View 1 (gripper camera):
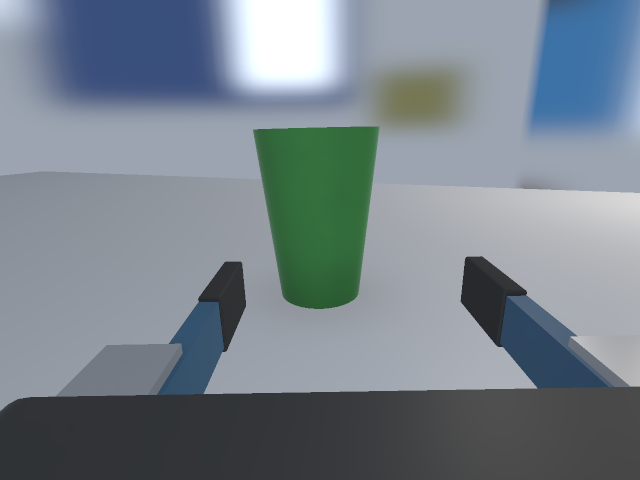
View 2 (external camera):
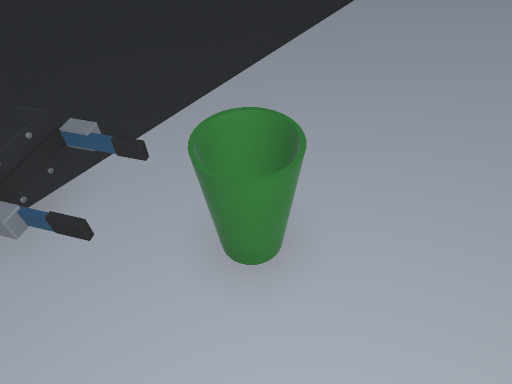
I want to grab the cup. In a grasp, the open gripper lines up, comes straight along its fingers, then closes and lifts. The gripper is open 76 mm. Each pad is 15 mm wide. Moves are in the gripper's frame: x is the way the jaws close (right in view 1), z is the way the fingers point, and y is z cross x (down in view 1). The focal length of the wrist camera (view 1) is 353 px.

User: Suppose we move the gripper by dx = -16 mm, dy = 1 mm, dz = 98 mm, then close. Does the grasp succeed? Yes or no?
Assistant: Yes

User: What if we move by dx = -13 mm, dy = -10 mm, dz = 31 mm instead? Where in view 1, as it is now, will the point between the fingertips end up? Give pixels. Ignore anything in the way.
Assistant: [315, 230]

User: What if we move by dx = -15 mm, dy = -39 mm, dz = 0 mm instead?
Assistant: [304, 168]

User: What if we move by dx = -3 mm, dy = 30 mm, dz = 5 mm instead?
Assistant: [344, 347]

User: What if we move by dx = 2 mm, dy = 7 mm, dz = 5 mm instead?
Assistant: [357, 292]

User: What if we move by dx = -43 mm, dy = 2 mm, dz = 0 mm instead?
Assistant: [232, 290]

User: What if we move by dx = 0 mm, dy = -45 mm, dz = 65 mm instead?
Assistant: [341, 141]

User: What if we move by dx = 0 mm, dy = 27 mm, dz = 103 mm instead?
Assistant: [339, 255]

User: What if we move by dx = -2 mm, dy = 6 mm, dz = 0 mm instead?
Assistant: [348, 297]
